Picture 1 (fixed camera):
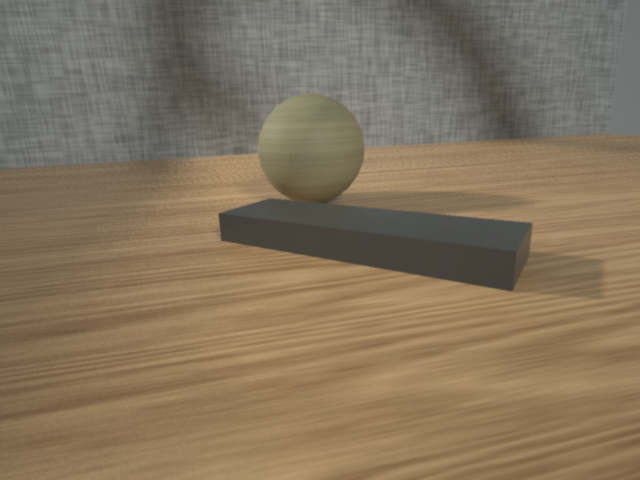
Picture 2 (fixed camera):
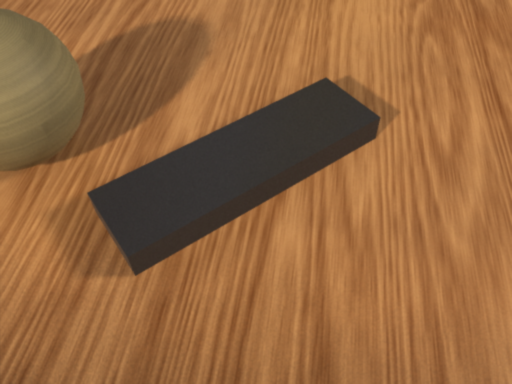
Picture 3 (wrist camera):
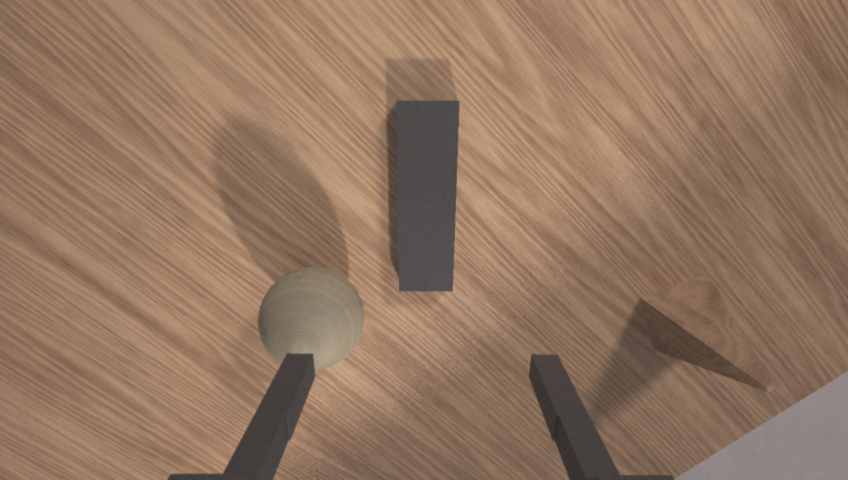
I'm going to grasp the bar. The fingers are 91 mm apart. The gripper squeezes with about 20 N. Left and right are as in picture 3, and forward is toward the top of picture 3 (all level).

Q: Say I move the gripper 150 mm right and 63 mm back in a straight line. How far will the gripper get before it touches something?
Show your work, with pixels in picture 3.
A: Path of the gripper's tip: [422, 365] to [738, 475]
Height above the table: 150 mm to 150 mm
Nothing is in the way.
Answer: All the way
